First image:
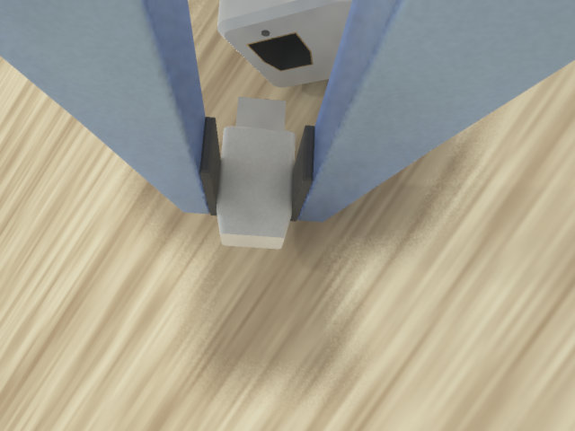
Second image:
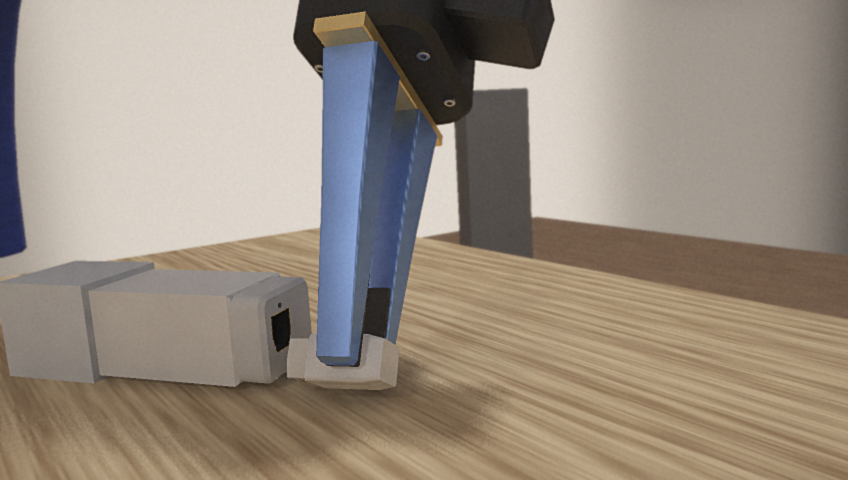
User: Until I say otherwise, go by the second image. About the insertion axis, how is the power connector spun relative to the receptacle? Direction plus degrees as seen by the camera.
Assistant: CW 31°
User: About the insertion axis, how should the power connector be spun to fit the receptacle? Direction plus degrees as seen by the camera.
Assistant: CCW 31°
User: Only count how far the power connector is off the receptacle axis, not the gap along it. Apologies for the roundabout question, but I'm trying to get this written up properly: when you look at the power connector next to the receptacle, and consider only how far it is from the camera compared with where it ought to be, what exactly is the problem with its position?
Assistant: It's too close to the camera
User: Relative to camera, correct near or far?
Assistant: Far
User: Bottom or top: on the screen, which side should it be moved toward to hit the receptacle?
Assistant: top
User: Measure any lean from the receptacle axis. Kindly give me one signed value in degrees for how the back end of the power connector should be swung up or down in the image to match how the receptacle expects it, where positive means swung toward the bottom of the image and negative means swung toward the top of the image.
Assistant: +2°
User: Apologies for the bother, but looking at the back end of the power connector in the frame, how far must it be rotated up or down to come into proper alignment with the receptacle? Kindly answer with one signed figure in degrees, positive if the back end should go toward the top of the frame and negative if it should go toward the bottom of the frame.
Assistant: -2°
